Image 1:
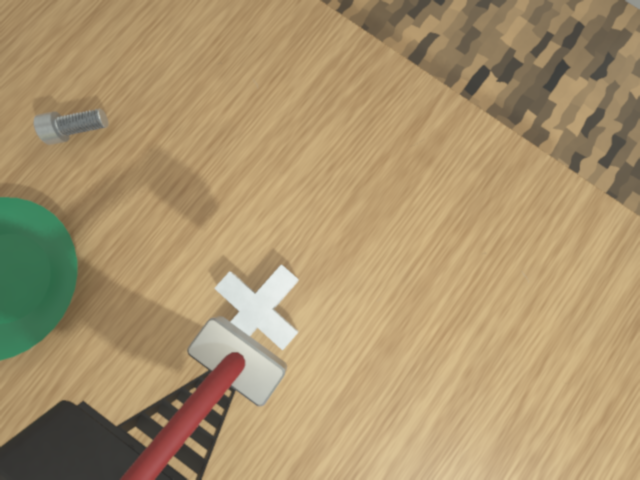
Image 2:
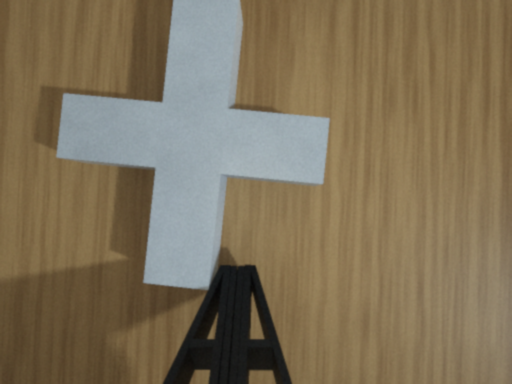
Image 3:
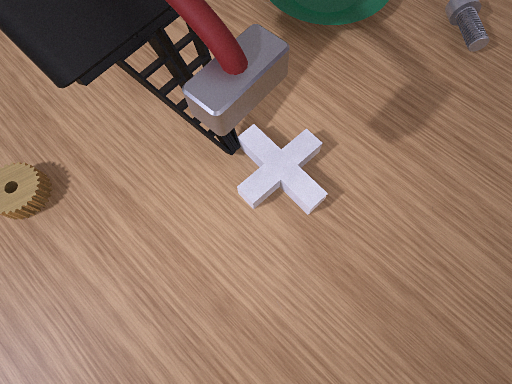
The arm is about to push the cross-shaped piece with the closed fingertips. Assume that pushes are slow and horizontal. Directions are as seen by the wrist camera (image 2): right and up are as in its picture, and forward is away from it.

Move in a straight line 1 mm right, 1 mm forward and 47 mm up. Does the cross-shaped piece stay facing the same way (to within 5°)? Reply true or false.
false

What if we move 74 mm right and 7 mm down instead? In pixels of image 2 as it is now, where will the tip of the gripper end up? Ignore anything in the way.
[446, 293]
